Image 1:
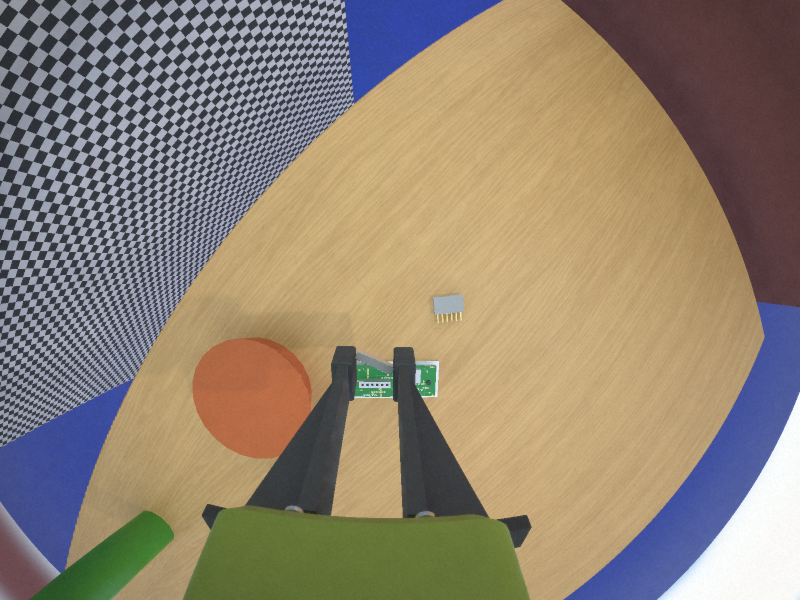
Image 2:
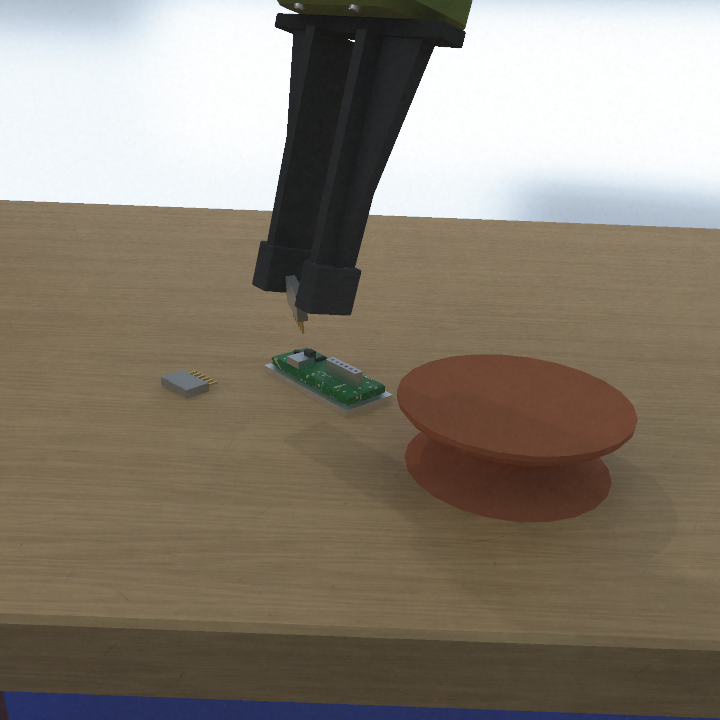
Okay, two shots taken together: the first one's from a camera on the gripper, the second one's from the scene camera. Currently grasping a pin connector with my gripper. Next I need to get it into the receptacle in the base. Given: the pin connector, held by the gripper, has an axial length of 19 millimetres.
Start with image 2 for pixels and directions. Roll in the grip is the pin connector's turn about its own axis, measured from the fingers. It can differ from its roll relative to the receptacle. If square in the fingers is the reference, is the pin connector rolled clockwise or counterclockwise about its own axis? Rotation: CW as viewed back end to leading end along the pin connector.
Clockwise
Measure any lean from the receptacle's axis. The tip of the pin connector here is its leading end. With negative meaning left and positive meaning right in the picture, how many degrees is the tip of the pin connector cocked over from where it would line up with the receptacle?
4°
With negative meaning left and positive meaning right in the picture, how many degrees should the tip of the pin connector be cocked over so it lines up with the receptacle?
-4°
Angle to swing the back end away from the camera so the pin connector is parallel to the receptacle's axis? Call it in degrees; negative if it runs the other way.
6
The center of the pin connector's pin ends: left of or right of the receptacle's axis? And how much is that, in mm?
Left, 21.1 mm
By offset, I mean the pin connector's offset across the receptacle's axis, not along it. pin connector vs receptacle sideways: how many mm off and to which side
21.1 mm, left
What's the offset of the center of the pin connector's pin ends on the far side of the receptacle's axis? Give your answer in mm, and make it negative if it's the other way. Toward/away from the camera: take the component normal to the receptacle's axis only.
-16.3
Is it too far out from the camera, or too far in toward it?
Too far in toward the camera, 16.3 mm.
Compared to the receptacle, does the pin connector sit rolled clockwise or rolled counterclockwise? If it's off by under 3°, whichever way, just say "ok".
Clockwise
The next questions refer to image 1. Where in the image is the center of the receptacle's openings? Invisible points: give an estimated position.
(374,385)
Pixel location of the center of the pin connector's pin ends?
(375,358)
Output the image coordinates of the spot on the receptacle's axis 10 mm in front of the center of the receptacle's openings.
(374,390)
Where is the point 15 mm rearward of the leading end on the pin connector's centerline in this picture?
(374,362)
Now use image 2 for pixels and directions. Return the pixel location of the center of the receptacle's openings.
(343,365)
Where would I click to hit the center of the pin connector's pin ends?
(298,324)
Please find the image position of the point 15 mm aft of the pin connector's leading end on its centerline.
(296,293)
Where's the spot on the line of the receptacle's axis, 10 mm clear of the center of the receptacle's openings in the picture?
(344,345)
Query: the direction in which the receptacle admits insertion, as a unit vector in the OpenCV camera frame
[-0.04, 0.92, 0.38]
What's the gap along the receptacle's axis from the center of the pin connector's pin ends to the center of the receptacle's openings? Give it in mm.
25.9 mm
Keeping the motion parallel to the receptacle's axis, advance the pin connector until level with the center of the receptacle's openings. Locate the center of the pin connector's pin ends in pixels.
(298,378)
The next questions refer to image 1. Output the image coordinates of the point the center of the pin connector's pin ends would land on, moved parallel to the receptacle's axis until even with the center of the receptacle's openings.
(375,348)
